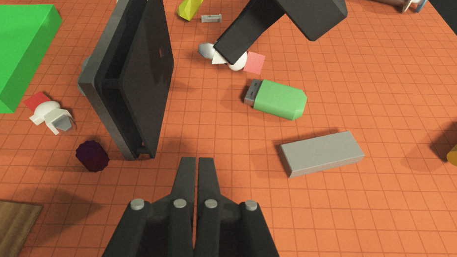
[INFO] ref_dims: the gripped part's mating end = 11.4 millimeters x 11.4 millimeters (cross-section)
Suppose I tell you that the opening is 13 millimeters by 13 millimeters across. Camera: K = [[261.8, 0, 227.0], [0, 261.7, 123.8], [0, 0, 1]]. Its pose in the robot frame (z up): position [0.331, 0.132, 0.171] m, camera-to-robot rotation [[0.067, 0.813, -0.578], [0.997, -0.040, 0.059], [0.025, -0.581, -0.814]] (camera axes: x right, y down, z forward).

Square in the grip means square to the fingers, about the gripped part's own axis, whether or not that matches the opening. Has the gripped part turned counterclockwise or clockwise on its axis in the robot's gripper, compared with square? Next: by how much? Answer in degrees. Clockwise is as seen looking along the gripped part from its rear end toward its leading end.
Hard to tell from this view: somewhere between 7.0° clockwise and 22.0° counterclockwise. A closer look or another angle would help.
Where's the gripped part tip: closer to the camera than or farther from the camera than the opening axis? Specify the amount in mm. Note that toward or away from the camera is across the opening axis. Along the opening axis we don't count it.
Hard to tell from this view: somewhere between 14.0 mm closer and 1.0 mm closer. A closer look or another angle would help.
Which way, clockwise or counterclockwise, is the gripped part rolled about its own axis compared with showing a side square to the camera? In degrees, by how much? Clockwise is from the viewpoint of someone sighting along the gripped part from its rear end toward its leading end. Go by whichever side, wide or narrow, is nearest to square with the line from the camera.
Unclear from this view: probably between 9.0° clockwise and 21.0° counterclockwise. A closer look or another angle would help.
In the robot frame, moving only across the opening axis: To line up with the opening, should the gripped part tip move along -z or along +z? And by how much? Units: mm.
-z, 7.5 mm
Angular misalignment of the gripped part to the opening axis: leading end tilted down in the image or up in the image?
Up
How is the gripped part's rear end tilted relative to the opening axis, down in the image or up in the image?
Down
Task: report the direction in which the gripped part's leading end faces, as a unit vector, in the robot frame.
[-0.09, -0.96, 0.28]
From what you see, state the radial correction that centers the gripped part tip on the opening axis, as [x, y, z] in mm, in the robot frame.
[-0.1, 0.0, -7.5]
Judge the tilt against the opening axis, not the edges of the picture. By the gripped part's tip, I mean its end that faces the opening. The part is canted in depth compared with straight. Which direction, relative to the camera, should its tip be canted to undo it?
Away from the camera
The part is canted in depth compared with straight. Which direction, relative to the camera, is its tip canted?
Toward the camera
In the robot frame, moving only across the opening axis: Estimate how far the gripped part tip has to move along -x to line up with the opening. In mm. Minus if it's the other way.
0.1
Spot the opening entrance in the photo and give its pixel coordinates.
[161, 54]
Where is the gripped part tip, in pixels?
[198, 47]
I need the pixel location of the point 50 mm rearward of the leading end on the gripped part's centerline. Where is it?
[260, 64]
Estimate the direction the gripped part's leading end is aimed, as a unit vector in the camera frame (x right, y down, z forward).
[-0.95, -0.20, -0.23]
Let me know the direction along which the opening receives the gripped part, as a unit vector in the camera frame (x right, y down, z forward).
[-1.00, -0.03, -0.01]
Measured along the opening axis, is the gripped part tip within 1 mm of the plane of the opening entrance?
No
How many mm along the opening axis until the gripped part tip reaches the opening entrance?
28.4 mm
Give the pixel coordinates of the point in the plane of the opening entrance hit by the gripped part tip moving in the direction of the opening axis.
[159, 46]
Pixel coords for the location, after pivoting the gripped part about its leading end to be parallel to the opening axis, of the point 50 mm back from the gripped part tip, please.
[265, 50]
